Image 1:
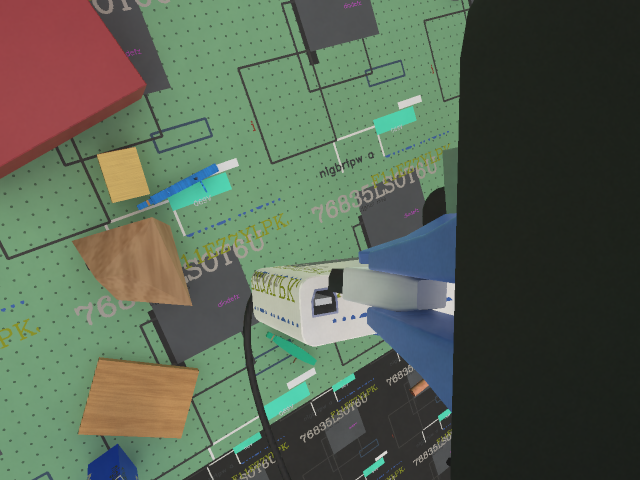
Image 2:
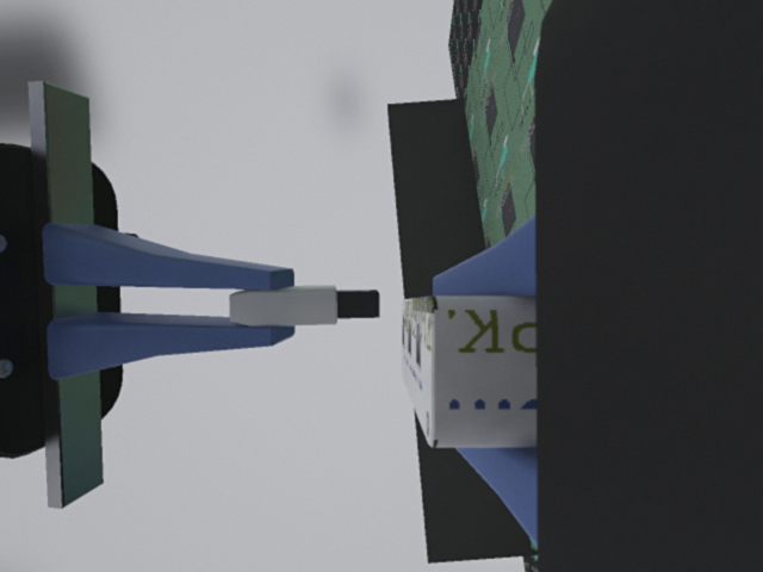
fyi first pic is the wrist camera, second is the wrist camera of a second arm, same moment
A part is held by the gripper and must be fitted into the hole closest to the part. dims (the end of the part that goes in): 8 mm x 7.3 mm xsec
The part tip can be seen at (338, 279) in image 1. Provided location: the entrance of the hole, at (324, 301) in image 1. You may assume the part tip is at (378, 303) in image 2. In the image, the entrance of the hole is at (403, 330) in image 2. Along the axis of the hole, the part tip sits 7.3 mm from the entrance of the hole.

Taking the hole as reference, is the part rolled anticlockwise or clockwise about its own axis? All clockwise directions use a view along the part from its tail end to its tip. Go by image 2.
clockwise
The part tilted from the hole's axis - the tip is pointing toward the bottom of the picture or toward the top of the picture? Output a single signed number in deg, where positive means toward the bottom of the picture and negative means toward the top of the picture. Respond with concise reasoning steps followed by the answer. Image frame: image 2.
Tip at (378, 303)
30 mm back along its center line: (272, 305)
If it were straight, that would be at (273, 302)
The difference has a component of 2.9 px toward the bottom of the picture
At about 3.52 px/mm, that's 2.9 / 3.52 = 0.8 mm
Its tail end leans asin(0.8 / 30) = 2° that way, so its tip points toward the top of the picture
So: -2
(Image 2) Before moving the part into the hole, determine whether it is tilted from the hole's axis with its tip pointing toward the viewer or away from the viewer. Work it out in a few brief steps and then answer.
If it were straight, the part would be seen about 89° from end-on
It's seen about 84° from end-on
Its tail end leans 89 - 84 = 5° toward the viewer, so its tip points away from the viewer
So: away
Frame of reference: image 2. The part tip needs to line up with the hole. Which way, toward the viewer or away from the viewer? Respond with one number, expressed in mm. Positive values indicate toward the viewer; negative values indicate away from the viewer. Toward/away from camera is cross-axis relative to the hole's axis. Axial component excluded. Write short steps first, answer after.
Image 2: tip at (378, 303), hole at (403, 330)
Image 1: tip at (338, 279), hole at (324, 301)
Let g be the gap along the axis, d the offset away from image 2's camera, and s the offset downward in image 2
s ≈ -8.0 mm
In image 2 it looks 7.2 mm out along the axis: 1.0 g + 0.06 d = 7.2
In image 1 it looks 2.5 mm out along the axis: 0.49 g - 0.81 d + 0.34 s = 2.5
Solving: g = 7.3 mm, d = -2.0 mm
So: -2.0
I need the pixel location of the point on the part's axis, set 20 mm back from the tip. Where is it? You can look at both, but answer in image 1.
(377, 285)
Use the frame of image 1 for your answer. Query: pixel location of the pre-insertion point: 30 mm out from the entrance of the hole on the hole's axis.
(374, 314)
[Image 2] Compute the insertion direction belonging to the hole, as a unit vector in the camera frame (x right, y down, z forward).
[1.00, 0.00, 0.02]
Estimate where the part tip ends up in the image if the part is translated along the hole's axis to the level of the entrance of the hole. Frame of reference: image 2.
(404, 303)
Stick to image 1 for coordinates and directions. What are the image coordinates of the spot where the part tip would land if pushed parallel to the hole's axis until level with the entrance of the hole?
(327, 277)
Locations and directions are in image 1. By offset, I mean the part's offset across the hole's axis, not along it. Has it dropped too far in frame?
No
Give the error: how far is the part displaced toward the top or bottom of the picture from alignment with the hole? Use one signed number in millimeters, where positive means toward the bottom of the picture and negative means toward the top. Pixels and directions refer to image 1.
-8.2 mm
